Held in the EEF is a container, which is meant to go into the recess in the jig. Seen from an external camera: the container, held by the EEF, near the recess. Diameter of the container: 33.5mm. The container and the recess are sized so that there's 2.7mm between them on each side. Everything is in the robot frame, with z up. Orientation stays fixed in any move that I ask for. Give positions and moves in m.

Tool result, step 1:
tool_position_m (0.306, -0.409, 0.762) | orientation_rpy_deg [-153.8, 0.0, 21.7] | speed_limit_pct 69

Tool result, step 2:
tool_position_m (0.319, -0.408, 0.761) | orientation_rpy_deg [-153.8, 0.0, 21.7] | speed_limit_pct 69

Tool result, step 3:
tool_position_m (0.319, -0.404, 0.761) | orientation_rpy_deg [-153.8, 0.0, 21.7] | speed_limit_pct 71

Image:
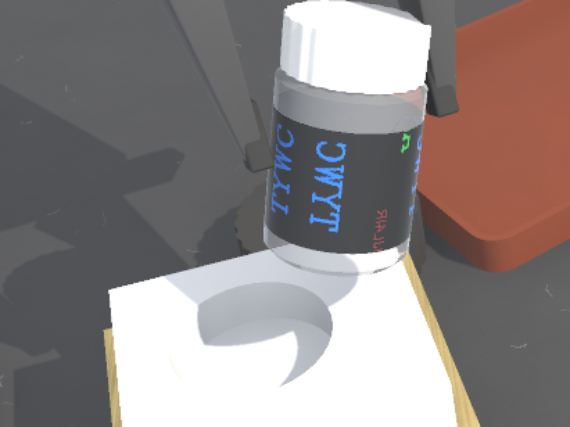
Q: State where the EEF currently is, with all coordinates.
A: (0.319, -0.404, 0.761)
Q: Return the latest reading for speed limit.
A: 71%
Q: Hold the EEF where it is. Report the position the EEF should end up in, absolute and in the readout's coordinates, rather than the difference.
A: (0.319, -0.404, 0.761)
